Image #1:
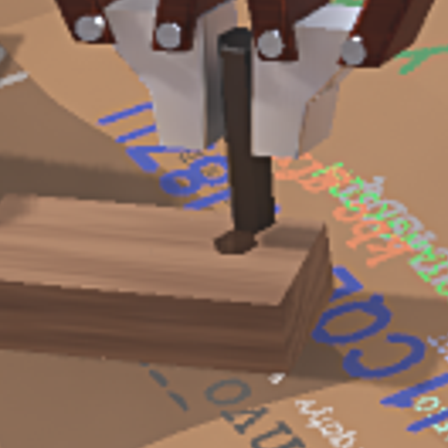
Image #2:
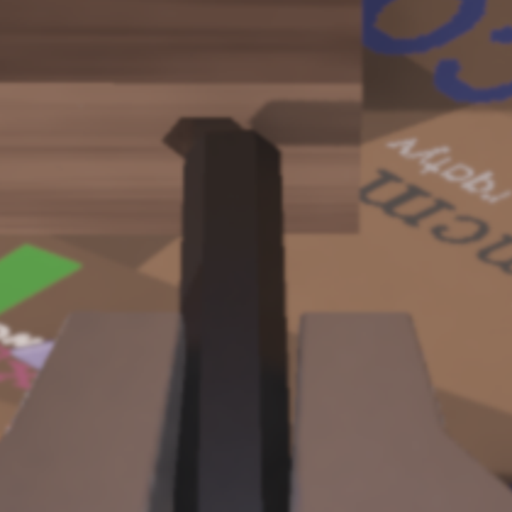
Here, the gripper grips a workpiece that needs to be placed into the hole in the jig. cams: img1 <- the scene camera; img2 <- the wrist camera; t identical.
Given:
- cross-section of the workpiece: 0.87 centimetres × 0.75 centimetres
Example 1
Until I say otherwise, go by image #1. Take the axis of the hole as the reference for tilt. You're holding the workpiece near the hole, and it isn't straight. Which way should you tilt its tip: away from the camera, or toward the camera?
toward

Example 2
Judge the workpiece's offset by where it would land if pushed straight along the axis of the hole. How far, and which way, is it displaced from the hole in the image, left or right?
4 mm right

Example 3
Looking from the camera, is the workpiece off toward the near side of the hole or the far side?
Far side

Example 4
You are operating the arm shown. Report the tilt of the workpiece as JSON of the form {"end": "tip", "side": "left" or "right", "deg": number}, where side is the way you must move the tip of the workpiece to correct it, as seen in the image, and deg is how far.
{"end": "tip", "side": "right", "deg": 3}

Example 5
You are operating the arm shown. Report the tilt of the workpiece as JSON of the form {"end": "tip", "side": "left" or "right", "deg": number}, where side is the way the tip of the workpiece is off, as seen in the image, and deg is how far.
{"end": "tip", "side": "left", "deg": 3}
